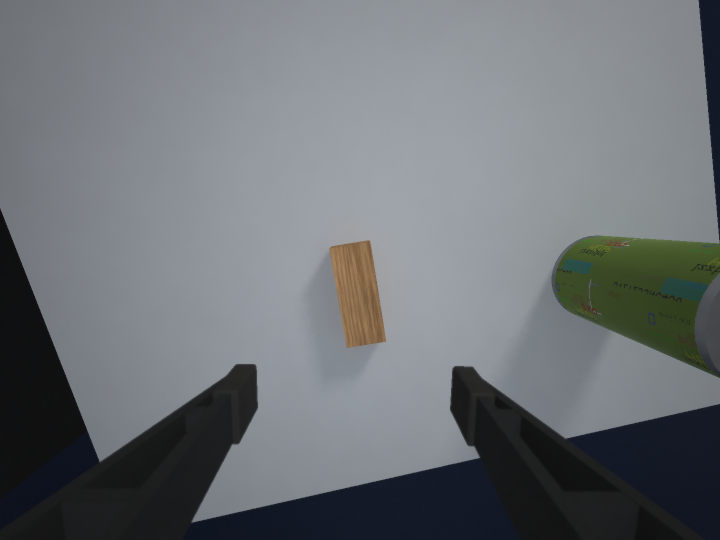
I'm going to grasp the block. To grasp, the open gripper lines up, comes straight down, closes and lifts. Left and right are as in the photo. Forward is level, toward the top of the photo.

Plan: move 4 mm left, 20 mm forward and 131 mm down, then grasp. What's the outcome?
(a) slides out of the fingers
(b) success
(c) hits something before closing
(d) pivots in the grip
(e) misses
e

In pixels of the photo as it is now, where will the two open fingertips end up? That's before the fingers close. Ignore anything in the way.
[303, 273] and [397, 274]

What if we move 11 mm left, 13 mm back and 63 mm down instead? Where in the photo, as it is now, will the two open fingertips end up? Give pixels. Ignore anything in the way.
[271, 353] and [397, 354]

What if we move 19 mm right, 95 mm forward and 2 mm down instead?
[307, 101] and [521, 105]

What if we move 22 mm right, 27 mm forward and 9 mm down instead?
[321, 304] and [507, 307]

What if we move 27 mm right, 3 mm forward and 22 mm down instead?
[338, 352] and [501, 354]
